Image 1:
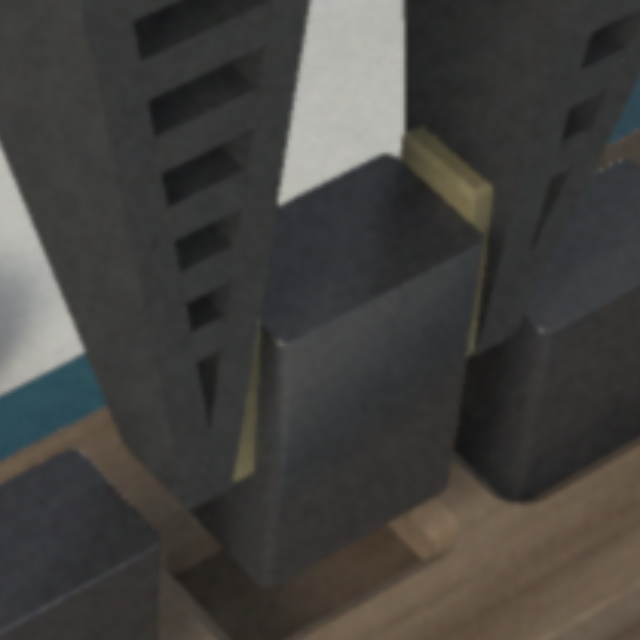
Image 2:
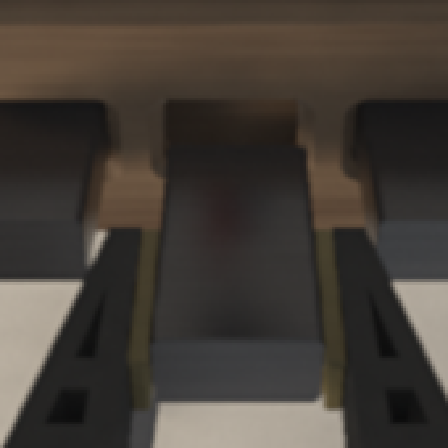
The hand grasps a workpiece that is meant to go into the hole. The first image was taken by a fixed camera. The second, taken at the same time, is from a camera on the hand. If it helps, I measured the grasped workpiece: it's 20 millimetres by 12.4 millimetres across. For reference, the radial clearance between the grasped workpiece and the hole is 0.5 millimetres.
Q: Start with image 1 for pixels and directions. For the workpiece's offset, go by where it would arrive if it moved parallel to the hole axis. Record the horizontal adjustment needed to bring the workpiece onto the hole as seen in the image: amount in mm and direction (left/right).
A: 0.9 mm left
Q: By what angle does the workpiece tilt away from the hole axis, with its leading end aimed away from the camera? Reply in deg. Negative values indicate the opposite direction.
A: 0
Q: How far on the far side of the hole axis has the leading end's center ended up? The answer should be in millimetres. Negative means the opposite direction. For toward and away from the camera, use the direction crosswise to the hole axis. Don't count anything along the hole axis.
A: 0.2
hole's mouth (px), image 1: x=301, y=539
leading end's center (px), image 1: x=315, y=493
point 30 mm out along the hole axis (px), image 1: x=322, y=288
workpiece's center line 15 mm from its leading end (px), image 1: x=326, y=369
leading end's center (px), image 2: x=237, y=175
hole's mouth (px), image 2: x=231, y=141
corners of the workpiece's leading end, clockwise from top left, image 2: x=166, y=144, x=307, y=144, x=304, y=204, x=169, y=204
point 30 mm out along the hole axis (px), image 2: x=230, y=334
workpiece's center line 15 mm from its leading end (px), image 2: x=237, y=268
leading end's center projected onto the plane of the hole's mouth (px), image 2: x=237, y=143
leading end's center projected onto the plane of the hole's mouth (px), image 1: x=311, y=538
